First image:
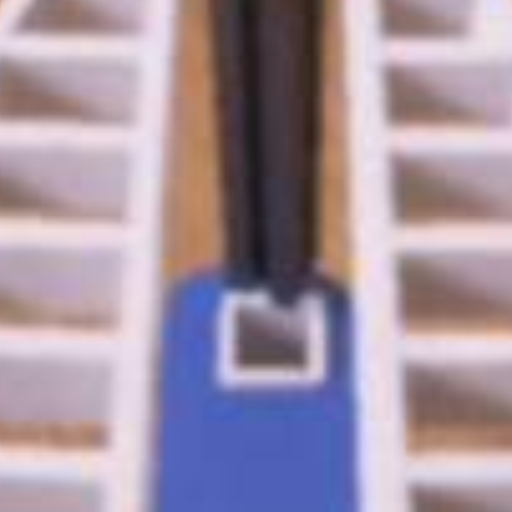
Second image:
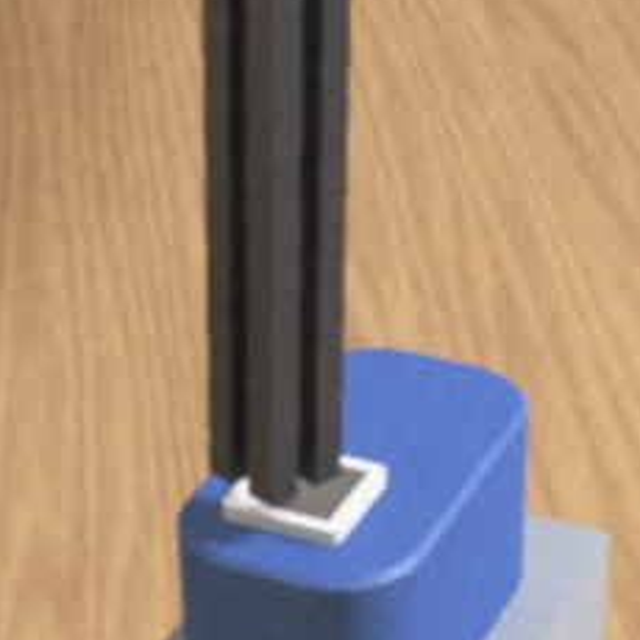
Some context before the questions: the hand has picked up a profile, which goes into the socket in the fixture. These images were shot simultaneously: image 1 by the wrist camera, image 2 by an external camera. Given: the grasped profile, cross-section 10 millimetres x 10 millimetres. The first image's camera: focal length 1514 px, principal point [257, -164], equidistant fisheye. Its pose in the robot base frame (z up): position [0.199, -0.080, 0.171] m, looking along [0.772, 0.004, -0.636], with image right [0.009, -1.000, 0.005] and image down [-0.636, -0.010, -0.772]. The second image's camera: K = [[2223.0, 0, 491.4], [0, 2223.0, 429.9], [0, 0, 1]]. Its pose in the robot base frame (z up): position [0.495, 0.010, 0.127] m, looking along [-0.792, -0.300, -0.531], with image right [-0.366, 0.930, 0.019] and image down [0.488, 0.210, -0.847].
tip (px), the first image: [273, 273]
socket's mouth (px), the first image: [272, 337]
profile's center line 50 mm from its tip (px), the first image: [268, 35]
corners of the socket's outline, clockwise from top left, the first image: [233, 304], [311, 304], [312, 371], [231, 370]
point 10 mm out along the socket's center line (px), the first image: [273, 298]
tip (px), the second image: [275, 473]
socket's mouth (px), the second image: [305, 485]
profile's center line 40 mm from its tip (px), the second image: [276, 127]
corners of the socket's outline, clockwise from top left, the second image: [282, 450], [370, 471], [328, 522], [238, 500]
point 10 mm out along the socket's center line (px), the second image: [302, 408]
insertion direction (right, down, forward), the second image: [-0.02, 0.85, 0.53]
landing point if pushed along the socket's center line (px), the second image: [276, 517]
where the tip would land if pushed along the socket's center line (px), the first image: [273, 295]
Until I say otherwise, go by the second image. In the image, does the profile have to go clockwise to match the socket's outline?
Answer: No.
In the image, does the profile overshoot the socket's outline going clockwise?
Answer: Yes.
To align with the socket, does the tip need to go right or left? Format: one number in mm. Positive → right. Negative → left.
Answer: +3
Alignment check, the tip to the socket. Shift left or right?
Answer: right
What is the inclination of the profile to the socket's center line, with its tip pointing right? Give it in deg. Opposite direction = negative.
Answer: -2.0
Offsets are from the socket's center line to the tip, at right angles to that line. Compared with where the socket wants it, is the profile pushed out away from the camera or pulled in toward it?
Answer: Pulled in
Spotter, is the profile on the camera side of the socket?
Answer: Yes
